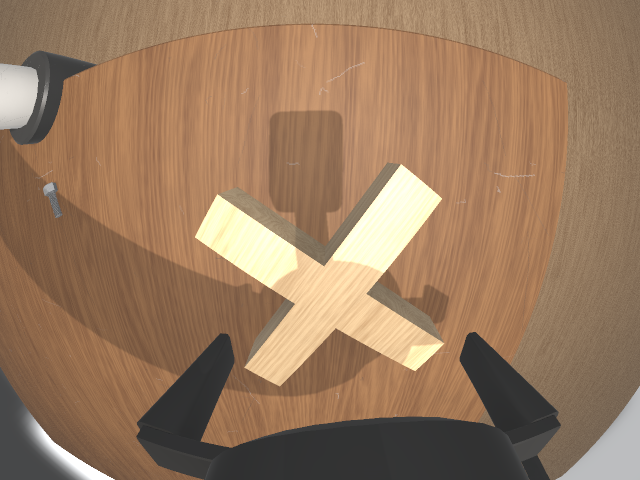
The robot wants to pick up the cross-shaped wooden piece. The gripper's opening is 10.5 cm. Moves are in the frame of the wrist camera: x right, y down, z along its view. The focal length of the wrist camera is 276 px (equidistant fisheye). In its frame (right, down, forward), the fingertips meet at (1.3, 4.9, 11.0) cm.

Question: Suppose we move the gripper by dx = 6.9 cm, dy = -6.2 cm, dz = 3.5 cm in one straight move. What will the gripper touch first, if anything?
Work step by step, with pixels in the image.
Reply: Path of the gripper's tip: (351, 354) to (461, 217)
Height above the table: 7.0 cm to 1.6 cm
After 7.0 cm, a finger hits the cross-shaped wooden piece at (339, 261).
Answer: The cross-shaped wooden piece

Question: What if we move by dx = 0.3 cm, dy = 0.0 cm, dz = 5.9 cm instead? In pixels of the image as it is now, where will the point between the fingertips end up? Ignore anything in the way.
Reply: (345, 316)

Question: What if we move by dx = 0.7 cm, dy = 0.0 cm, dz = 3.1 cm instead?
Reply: (357, 330)
